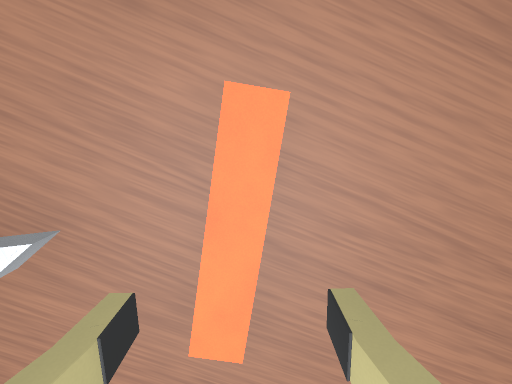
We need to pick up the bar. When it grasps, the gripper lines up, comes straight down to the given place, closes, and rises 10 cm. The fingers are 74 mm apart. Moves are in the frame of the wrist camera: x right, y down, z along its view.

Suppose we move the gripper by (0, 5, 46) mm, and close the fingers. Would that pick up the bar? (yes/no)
yes

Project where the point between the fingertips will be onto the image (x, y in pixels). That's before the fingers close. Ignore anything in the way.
(238, 283)

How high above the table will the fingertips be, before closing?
11 mm

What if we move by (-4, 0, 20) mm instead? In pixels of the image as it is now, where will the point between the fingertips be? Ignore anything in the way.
(227, 292)

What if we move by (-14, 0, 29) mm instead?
(209, 285)
